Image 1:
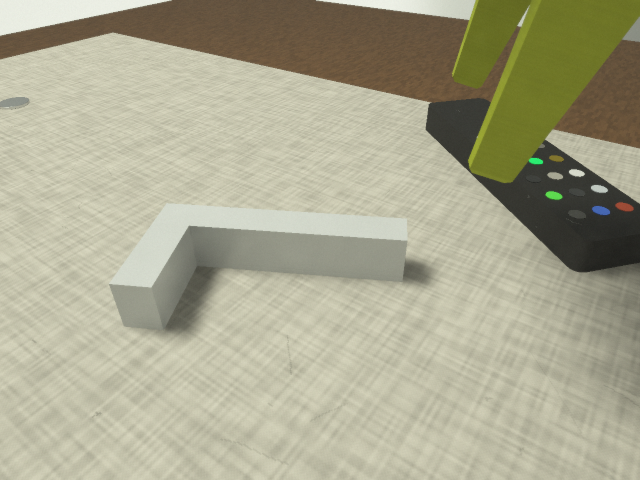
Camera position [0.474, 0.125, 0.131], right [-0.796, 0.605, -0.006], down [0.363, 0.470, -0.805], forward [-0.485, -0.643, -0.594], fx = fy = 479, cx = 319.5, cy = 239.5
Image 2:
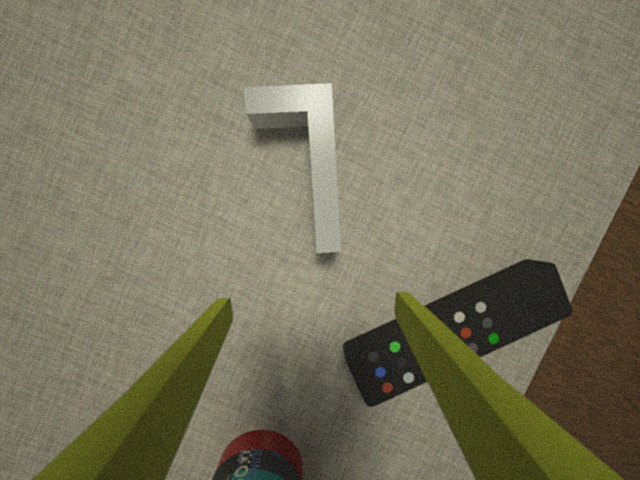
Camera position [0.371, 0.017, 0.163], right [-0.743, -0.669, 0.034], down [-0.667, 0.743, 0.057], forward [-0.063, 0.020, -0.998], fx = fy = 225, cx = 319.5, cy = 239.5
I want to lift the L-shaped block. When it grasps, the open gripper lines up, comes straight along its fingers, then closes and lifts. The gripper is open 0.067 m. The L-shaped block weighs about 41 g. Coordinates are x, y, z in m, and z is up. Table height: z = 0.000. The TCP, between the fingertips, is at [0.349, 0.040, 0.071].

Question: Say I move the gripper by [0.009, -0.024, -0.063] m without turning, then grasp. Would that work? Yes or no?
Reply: Yes

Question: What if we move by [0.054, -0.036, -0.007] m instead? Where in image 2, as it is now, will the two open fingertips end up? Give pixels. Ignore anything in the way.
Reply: [195, 155] and [353, 152]

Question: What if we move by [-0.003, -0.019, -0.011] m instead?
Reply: [273, 272] and [417, 268]

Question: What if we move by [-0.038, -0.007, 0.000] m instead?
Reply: [312, 355] and [469, 348]
